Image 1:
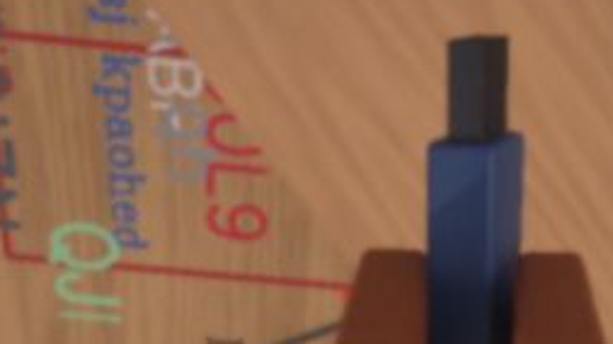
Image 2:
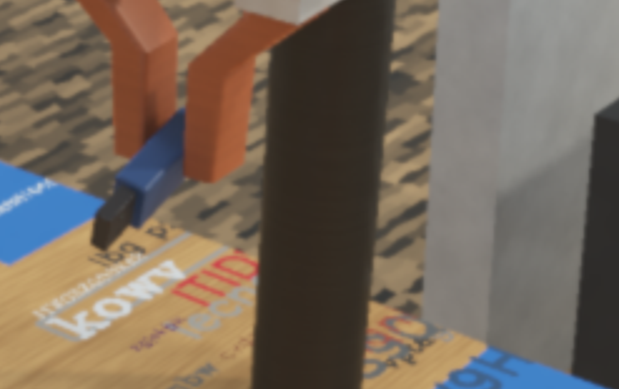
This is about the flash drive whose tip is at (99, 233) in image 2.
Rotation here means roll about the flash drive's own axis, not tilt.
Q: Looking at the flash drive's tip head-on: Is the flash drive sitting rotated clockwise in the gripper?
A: Yes
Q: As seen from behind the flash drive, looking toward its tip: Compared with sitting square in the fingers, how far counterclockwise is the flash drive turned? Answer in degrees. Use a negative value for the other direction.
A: 17
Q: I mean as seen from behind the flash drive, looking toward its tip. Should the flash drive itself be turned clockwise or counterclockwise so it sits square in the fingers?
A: Clockwise
